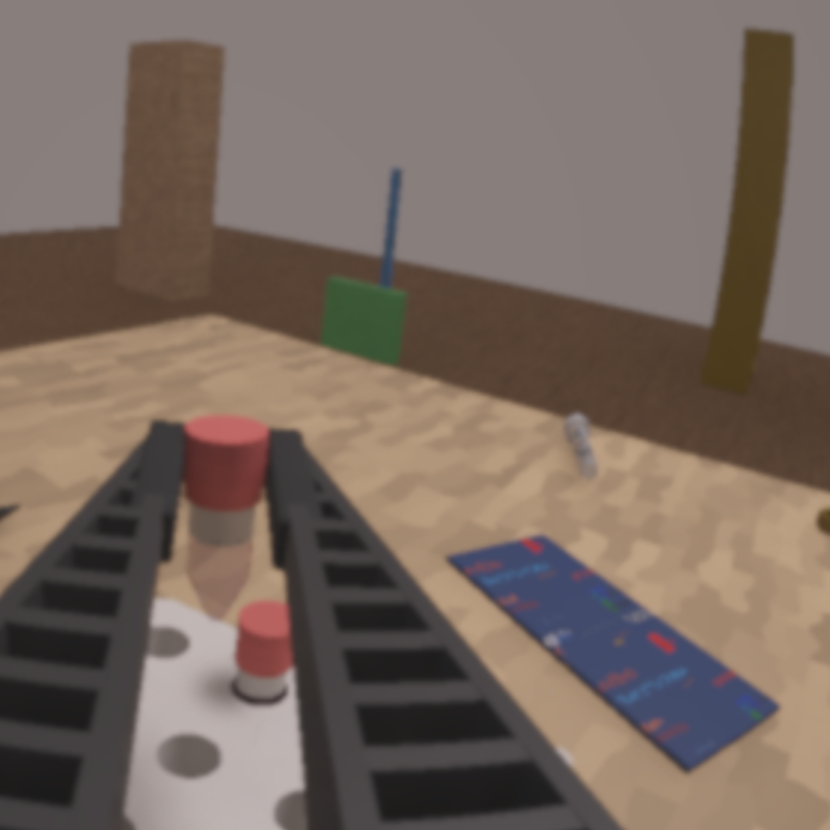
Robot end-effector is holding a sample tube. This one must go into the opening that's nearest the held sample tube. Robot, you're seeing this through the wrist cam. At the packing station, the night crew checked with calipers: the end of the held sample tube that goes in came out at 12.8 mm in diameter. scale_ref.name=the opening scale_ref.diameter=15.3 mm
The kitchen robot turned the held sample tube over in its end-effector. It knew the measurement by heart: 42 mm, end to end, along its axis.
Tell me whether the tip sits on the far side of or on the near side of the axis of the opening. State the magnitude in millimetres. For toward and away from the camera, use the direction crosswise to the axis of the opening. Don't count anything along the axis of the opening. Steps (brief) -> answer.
Tip at (215, 617), opening at (189, 755)
Gap along the axis ≈ 41.0 mm
Pushed straight in, it lands at (201, 750)
Its miss has a component of 5.7 px to the far side
Scale that way ≈ 2.97 px/mm
Offset = 5.7 / 2.97 = 1.9 mm
=> Far side, 1.9 mm
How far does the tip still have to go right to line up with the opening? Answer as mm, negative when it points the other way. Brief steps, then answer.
Tip at (215, 617), opening at (189, 755)
Gap along the axis ≈ 41.0 mm
Pushed straight in, it lands at (201, 750)
Its miss has a component of 12.1 px right
Scale that way ≈ 4.33 px/mm
Offset = 12.1 / 4.33 = 2.8 mm
=> -2.8
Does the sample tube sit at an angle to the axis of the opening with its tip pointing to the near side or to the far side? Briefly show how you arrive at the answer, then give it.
Tip at (215, 617)
30 mm back along its center line: (223, 487)
If it were straight, that would be at (227, 491)
The difference has a component of 3.2 px to the far side
At about 2.38 px/mm, that's 3.2 / 2.38 = 1.3 mm
Its rear end leans asin(1.3 / 30) = 2° that way, so its tip points to the near side
=> Near side
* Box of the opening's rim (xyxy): [156, 733, 222, 779]
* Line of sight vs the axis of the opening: 43°
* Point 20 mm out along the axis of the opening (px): (194, 695)
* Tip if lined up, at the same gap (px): (201, 622)
